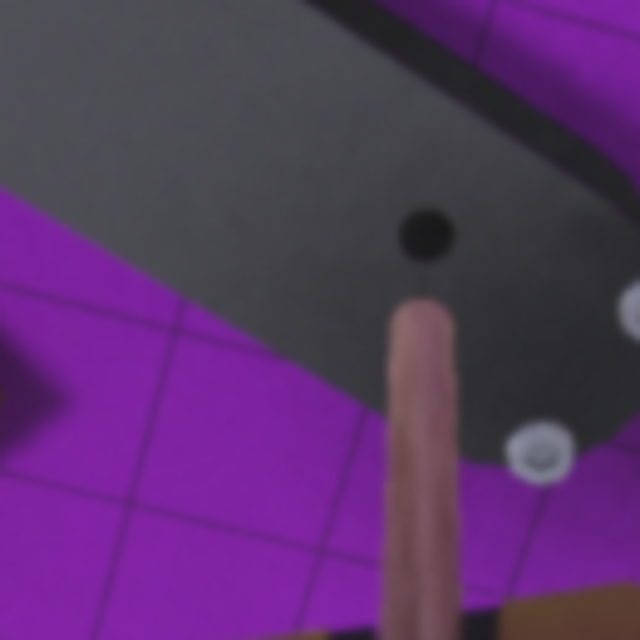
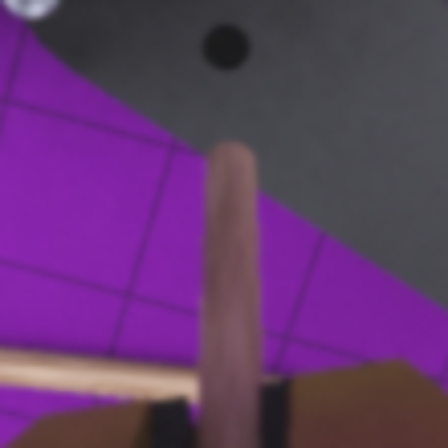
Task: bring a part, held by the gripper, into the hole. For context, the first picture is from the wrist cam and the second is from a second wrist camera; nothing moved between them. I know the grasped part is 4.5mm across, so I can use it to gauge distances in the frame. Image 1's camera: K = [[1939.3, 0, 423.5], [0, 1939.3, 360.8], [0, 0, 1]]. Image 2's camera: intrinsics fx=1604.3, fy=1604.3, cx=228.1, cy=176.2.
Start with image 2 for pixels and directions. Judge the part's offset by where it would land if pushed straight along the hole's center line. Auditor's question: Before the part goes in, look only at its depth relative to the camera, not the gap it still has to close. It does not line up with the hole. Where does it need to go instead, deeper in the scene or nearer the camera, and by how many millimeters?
Nearer the camera, 2.9 mm

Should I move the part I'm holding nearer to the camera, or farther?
I should move it nearer.

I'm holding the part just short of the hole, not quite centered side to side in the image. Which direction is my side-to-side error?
Rightward.

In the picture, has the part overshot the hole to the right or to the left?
It has overshot to the right.

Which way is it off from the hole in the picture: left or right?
Right

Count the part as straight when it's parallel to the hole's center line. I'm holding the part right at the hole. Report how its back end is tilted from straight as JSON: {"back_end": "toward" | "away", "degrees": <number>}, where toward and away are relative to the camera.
{"back_end": "away", "degrees": 2}
